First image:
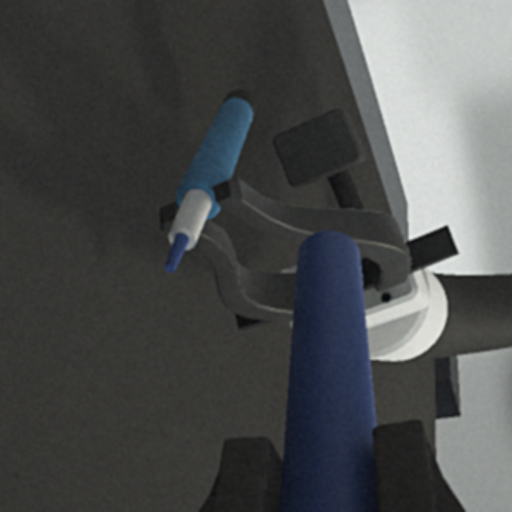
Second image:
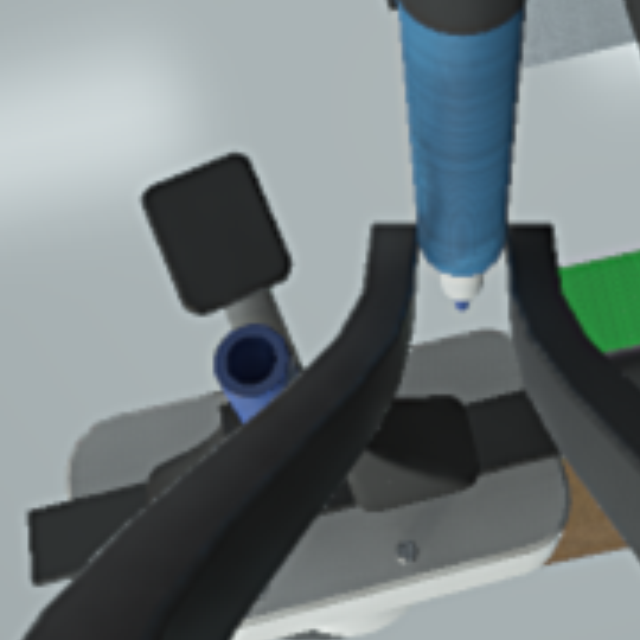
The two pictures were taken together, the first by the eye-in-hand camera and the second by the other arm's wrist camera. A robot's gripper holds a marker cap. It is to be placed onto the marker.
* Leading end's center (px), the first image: [328, 255]
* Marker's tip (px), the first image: [169, 268]
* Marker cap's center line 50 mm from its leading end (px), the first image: [331, 489]
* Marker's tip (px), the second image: [462, 304]
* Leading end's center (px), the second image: [250, 360]
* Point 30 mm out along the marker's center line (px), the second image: [462, 359]
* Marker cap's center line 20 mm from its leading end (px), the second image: [268, 392]
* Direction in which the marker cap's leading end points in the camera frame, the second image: [0.01, -0.47, -0.88]
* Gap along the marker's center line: 2 mm
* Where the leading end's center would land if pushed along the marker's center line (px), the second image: [248, 355]
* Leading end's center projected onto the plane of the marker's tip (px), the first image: [328, 248]
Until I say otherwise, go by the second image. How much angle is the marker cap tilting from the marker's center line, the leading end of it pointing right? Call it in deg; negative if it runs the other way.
1
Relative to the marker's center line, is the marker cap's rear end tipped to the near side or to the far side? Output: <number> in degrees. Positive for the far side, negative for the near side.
1
